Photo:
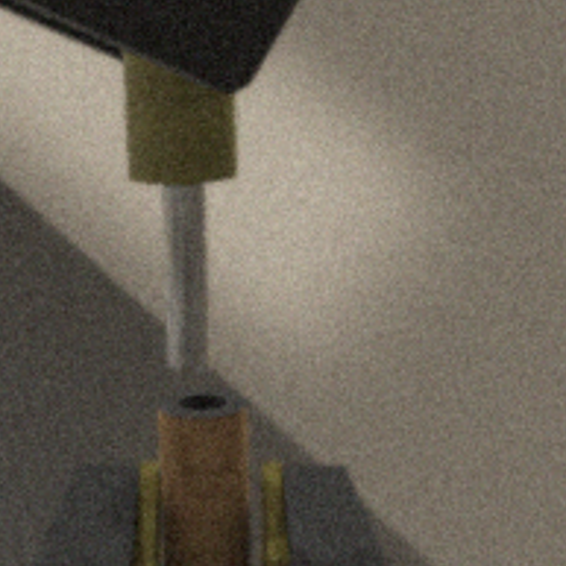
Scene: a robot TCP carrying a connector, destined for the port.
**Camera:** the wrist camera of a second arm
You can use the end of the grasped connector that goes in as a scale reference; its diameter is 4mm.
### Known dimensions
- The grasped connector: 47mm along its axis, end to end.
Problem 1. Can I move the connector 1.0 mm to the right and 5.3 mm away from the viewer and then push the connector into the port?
Yes. It's already straight, so go ahead.
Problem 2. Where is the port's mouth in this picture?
x=202, y=402
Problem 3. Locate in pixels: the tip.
x=190, y=368
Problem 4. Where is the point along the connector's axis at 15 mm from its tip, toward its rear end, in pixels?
x=184, y=209
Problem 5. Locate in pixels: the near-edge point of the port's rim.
x=202, y=410
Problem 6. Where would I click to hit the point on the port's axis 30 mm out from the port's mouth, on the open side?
x=191, y=94
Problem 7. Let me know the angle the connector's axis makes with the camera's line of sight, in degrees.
73°
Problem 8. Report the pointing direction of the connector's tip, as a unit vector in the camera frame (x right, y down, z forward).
[0.03, 0.98, 0.19]
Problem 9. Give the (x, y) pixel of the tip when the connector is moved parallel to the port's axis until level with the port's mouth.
x=192, y=421
